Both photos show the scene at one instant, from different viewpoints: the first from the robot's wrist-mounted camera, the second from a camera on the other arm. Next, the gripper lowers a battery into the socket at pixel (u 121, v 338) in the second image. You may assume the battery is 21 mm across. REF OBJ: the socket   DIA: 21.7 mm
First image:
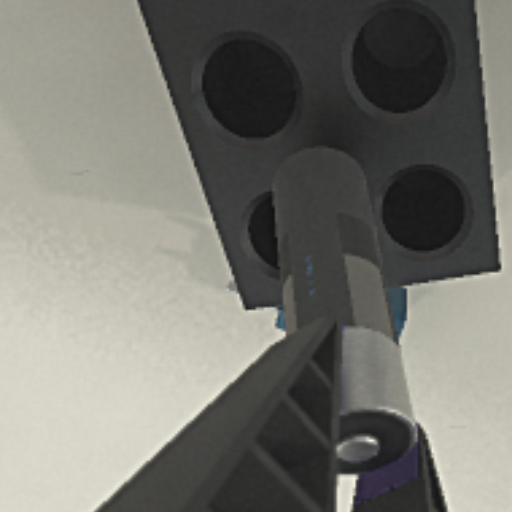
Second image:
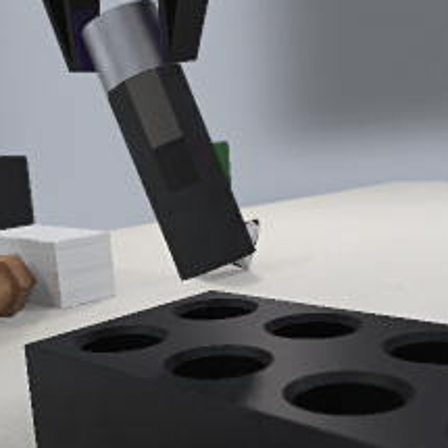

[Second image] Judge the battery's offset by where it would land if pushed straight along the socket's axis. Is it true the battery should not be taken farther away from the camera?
Yes
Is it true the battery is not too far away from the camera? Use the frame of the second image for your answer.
No
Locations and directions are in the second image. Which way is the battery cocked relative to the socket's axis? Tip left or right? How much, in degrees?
Right, 17°
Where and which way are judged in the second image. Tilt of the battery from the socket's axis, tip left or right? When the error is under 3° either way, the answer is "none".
Right
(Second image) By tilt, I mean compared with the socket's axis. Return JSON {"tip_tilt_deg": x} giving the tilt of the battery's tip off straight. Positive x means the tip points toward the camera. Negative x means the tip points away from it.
{"tip_tilt_deg": 10}
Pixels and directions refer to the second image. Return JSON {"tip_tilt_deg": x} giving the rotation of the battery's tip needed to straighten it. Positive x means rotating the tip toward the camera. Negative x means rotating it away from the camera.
{"tip_tilt_deg": -10}
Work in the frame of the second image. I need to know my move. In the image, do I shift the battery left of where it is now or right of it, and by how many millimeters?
Left of it, 27.1 mm
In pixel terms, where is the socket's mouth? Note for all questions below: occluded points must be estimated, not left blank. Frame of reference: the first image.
(423,215)
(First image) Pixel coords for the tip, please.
(319,187)
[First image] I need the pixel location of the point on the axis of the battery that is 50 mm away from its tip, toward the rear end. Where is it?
(344,356)
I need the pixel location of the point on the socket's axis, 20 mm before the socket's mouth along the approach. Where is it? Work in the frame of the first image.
(424,248)
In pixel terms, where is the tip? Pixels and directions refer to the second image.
(219,266)
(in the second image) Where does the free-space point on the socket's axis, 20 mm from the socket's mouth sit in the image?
(114,264)
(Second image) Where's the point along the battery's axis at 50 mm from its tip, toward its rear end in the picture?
(147,89)
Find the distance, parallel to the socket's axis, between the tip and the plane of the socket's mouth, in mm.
16.7 mm
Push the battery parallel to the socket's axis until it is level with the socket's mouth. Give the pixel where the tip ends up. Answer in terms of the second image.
(223,328)
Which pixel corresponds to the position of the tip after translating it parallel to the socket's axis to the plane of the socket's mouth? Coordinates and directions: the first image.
(326,163)
